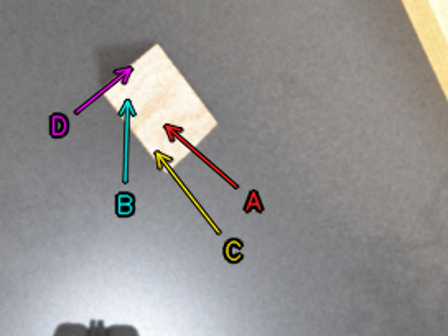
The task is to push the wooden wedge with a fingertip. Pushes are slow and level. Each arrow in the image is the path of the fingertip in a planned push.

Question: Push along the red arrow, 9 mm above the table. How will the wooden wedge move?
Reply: It slides along with almost no turn.
